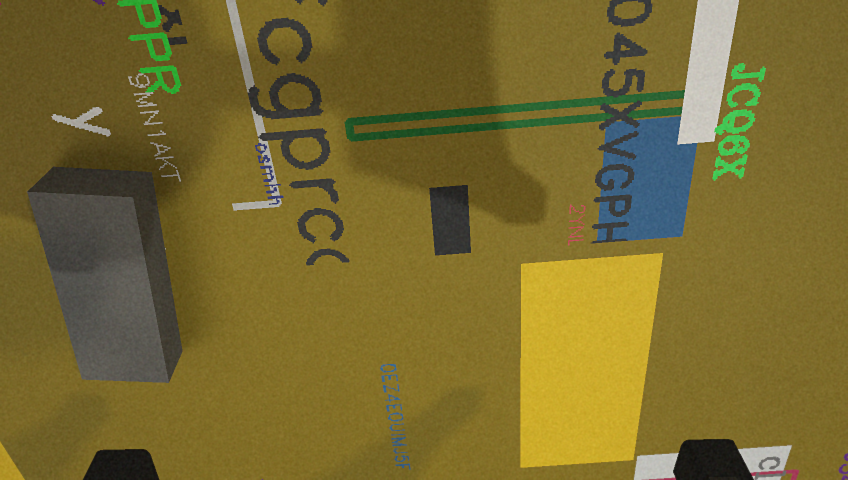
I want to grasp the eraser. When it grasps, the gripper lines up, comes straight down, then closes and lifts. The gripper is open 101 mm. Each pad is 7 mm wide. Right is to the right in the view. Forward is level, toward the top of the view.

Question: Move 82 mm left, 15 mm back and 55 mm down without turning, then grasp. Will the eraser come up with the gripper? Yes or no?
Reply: Yes

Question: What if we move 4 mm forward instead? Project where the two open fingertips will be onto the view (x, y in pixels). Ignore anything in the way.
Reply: (151, 451) and (680, 442)

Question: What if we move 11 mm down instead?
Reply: (173, 420) and (657, 412)

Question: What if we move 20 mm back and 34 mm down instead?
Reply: (217, 404) and (614, 398)

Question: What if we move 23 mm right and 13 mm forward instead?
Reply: (266, 415) and (815, 406)

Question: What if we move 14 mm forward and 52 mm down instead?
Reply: (212, 254) and (616, 248)
